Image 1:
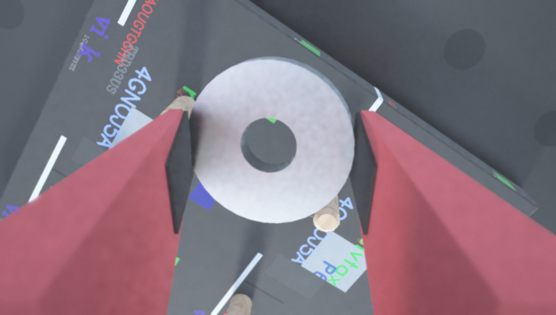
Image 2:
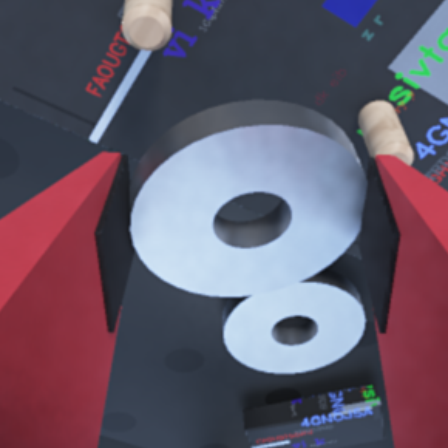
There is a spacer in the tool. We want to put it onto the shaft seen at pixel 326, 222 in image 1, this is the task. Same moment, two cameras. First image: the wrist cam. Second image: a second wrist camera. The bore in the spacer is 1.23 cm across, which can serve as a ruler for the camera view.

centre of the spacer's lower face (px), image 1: (273, 138)
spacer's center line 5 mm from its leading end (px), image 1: (269, 144)
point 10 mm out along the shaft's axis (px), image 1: (327, 243)
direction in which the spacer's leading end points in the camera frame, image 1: [0.16, -0.31, 0.94]
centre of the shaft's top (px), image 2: (146, 32)
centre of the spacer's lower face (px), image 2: (246, 194)
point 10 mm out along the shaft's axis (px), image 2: (144, 68)
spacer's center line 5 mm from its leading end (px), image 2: (251, 216)
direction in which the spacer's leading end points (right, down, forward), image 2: [-0.17, -0.71, 0.68]
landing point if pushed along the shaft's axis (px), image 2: (243, 169)
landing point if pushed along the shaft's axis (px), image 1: (275, 129)

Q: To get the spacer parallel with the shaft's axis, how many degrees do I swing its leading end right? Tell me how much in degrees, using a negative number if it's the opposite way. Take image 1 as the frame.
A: -5.1

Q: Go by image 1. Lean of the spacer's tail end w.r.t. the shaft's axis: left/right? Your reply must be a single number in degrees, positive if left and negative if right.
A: 5.1

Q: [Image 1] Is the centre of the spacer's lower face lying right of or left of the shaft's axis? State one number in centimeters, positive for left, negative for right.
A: 1.41

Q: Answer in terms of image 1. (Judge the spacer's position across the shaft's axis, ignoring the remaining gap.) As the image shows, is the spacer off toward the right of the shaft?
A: No

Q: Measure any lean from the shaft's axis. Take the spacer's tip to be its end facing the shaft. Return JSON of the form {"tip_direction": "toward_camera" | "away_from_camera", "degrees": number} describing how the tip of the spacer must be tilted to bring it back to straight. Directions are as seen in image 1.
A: {"tip_direction": "toward_camera", "degrees": 3.9}

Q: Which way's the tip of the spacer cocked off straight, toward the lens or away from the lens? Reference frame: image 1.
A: Away

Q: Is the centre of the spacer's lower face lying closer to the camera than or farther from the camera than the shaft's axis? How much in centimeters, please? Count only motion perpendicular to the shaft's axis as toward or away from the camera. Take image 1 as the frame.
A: 2.44 cm closer

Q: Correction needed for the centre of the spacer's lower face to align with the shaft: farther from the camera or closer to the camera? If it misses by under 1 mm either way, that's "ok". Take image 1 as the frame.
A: farther
